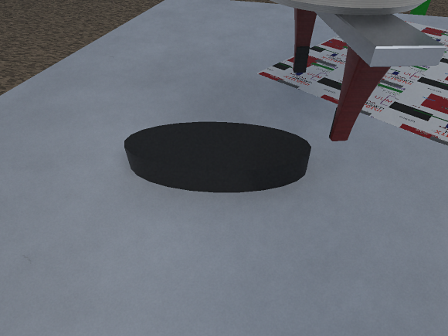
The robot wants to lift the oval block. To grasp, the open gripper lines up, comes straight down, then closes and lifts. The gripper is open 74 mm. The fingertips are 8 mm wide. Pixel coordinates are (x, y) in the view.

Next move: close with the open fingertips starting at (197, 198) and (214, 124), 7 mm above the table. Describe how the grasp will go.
It's held firmly, and lifts cleanly.
